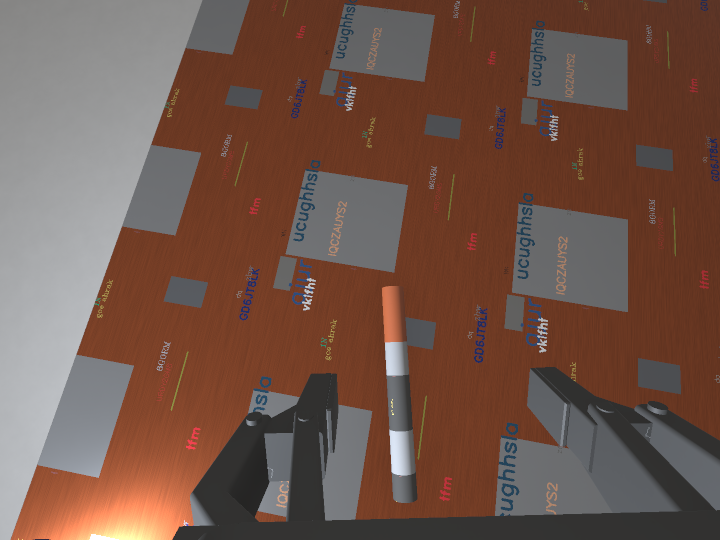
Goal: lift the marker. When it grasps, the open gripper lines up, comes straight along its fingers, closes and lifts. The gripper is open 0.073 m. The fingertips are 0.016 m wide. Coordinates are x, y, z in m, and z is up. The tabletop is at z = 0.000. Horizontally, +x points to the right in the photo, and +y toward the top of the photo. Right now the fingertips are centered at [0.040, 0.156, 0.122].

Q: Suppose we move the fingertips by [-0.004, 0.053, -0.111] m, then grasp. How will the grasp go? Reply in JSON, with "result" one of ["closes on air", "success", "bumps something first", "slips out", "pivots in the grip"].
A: {"result": "success"}

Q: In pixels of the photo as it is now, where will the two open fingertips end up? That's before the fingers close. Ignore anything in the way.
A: [343, 298] and [442, 295]

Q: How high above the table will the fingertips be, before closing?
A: 0.011 m

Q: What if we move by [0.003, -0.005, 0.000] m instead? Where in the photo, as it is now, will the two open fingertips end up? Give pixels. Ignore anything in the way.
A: [344, 405] and [536, 400]

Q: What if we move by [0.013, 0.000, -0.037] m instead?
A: [370, 383] and [519, 379]
